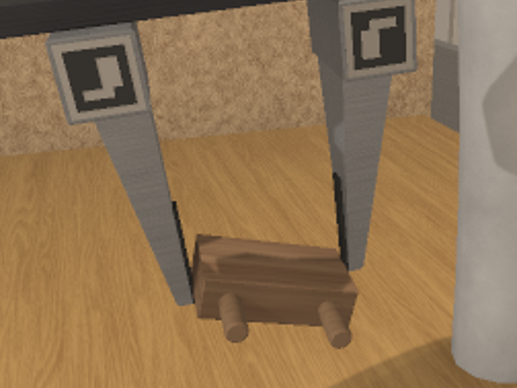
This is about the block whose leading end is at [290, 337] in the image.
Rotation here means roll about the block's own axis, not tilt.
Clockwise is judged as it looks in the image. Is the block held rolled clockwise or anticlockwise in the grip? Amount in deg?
18.4° clockwise
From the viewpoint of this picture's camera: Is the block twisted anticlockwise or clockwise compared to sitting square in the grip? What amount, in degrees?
18.4° clockwise
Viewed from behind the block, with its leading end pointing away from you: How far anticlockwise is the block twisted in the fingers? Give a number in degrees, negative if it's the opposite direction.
18.4
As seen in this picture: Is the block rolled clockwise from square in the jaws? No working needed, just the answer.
Yes
